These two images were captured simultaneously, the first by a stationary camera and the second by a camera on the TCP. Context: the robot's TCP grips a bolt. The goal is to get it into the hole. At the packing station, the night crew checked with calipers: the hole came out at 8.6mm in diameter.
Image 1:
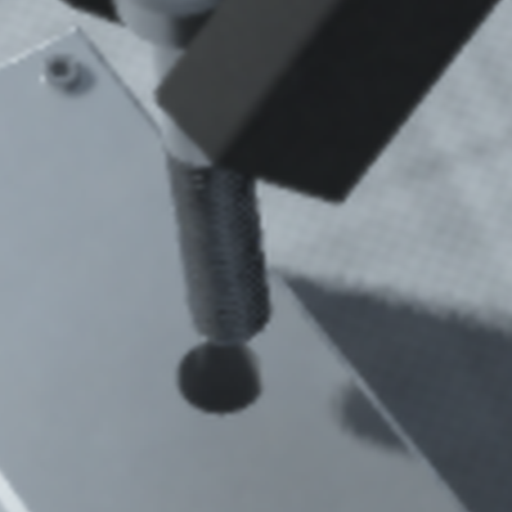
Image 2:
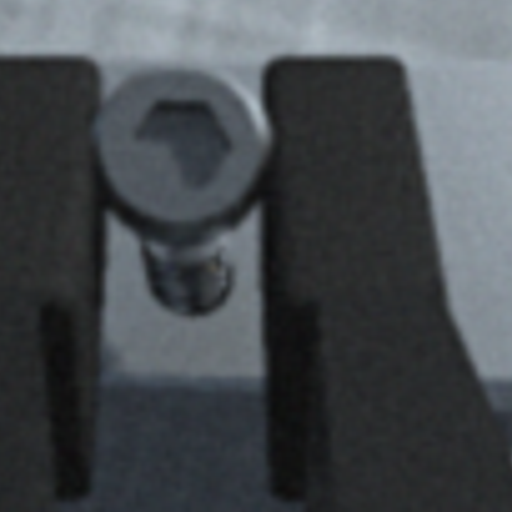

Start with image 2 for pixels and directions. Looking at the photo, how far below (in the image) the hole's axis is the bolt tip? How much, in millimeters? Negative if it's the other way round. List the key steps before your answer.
Leading end at [186, 276], hole at [193, 277]
Gap along the axis ≈ 9.6 mm
Pushed straight in, it lands at [192, 289]
Its miss has a component of 11.9 px down in the image
Scale that way ≈ 9.32 px/mm
Offset = 11.9 / 9.32 = 1.3 mm
Answer: 1.3
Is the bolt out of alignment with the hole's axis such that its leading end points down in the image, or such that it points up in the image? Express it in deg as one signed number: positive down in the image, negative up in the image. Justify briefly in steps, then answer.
Leading end at [186, 276]
50 mm back along its center line: [180, 152]
If it were straight, that would be at [134, 177]
The difference has a component of 24.6 px up in the image
At about 14.02 px/mm, that's 24.6 / 14.02 = 1.8 mm
Its top leans asin(1.8 / 50) = 2° that way, so its leading end points down in the image
Answer: 2
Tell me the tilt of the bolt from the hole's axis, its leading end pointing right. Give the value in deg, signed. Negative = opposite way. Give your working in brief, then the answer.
Leading end at [186, 276]
50 mm back along its center line: [180, 152]
If it were straight, that would be at [134, 177]
The difference has a component of 45.5 px right
At about 14.36 px/mm, that's 45.5 / 14.36 = 3.2 mm
Its top leans asin(3.2 / 50) = 4° that way, so its leading end points left
Answer: -4
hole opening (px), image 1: [221, 376]
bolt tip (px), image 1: [230, 314]
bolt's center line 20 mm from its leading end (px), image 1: [212, 185]
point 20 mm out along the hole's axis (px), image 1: [217, 257]
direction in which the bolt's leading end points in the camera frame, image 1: [0.11, 0.66, 0.74]
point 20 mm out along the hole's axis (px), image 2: [178, 248]
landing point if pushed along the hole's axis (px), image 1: [232, 370]
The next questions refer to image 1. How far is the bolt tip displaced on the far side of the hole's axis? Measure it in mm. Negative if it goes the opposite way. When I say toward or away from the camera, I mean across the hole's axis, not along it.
0.7
